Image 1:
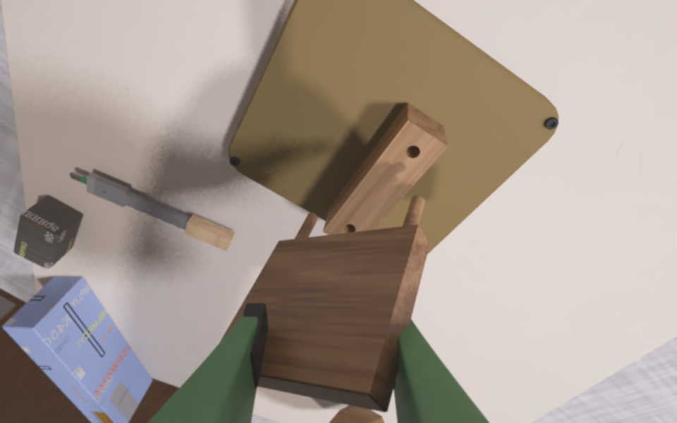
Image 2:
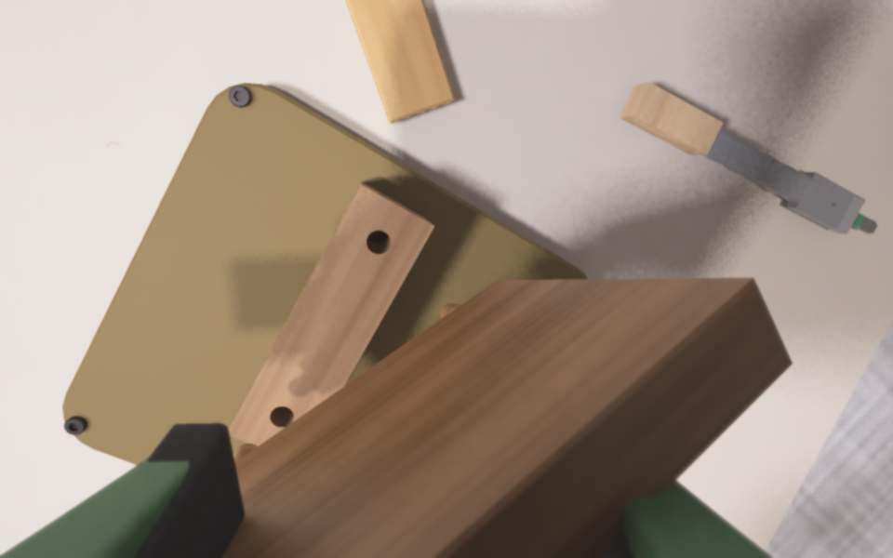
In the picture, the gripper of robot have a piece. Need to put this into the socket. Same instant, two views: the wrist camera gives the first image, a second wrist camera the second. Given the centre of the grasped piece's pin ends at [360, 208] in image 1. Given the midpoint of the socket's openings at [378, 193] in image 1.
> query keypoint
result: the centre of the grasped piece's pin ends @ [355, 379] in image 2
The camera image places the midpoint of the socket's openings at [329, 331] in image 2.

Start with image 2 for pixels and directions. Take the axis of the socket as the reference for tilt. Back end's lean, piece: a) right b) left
a
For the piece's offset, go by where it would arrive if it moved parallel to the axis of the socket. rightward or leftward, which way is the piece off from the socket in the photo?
rightward
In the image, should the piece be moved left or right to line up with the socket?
Left
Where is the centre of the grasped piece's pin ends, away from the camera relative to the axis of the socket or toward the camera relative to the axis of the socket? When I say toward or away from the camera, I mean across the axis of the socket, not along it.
away
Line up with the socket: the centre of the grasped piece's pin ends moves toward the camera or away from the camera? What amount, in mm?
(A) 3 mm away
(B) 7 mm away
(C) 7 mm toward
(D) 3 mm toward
D
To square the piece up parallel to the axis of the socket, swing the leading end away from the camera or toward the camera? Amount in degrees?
toward, 14 degrees
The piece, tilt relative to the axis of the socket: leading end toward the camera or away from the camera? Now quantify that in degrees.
away, 14 degrees
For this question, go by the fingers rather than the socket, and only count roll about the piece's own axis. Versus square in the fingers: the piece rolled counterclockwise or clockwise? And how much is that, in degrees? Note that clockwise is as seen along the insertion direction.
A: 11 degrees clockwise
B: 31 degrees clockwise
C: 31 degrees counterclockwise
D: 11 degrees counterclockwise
C
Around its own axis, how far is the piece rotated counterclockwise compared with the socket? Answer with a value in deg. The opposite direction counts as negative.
-31
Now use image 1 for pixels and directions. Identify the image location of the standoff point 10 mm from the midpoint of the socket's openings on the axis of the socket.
[377, 207]
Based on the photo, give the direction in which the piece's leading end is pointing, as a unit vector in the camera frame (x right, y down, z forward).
[0.34, -0.70, 0.62]
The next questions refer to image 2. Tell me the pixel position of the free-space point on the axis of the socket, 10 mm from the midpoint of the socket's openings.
[326, 347]
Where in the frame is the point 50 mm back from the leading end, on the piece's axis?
[455, 471]
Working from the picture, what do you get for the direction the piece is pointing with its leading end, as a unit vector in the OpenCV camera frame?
[-0.36, 0.01, 0.93]
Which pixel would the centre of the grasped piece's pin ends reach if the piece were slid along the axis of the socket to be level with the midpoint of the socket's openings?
[356, 347]
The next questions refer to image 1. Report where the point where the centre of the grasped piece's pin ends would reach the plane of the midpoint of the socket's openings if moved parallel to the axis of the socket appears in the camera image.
[365, 183]
